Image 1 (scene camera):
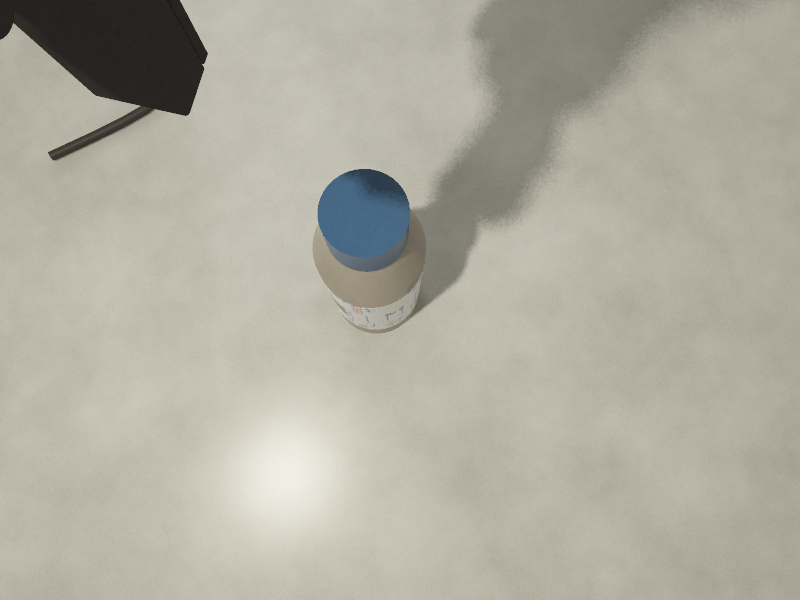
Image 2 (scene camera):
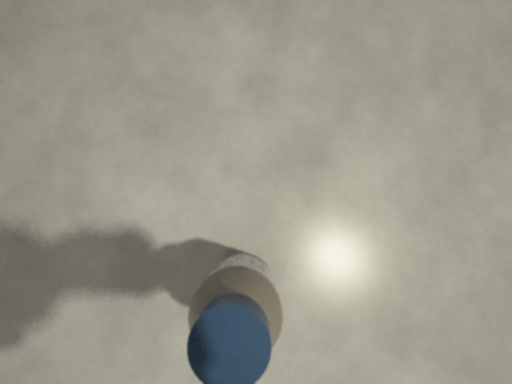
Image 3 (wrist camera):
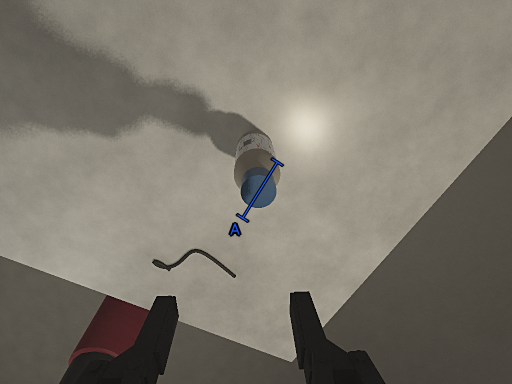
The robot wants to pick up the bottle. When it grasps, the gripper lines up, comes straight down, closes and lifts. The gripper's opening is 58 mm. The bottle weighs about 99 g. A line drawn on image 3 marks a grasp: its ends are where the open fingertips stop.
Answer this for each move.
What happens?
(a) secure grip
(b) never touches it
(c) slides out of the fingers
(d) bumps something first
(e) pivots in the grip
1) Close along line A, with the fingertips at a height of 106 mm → a
